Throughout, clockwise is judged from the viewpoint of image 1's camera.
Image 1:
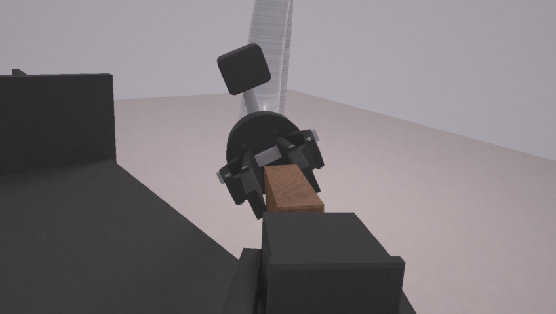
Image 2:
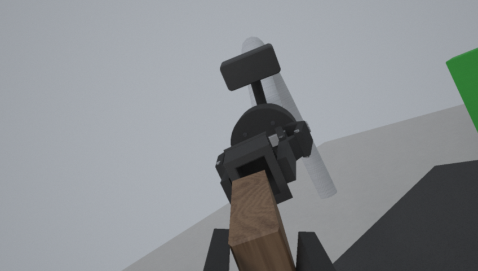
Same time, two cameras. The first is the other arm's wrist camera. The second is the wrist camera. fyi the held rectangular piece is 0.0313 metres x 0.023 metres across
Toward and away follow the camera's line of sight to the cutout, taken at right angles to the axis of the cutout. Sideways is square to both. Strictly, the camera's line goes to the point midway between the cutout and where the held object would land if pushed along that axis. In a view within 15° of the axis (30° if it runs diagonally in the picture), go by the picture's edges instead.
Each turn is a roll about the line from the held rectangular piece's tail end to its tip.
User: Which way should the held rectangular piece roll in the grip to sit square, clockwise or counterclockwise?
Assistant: counterclockwise
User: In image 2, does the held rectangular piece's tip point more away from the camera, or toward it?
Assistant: away
